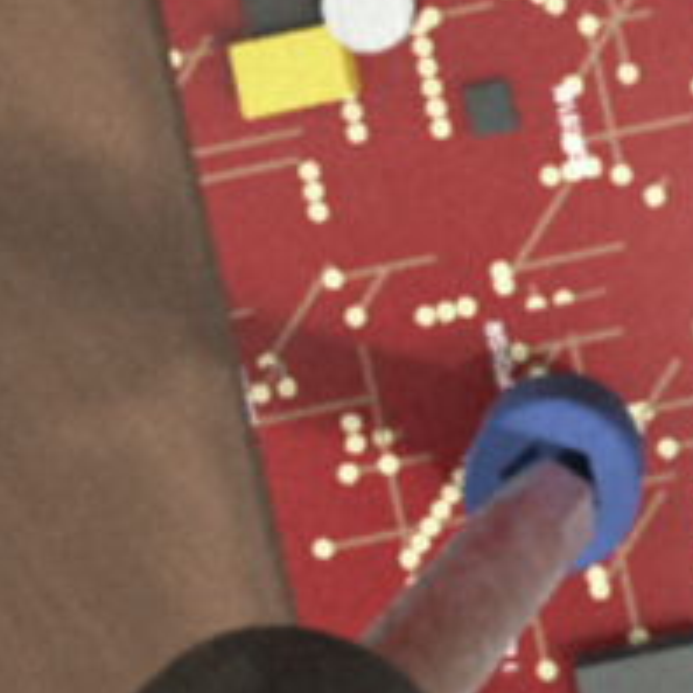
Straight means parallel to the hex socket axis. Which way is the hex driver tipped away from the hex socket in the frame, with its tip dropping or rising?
rising
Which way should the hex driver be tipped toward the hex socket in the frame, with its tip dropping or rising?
dropping
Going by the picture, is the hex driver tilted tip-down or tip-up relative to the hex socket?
tip-up
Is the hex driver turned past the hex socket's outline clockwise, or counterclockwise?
clockwise
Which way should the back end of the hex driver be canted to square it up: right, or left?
It should be canted right.
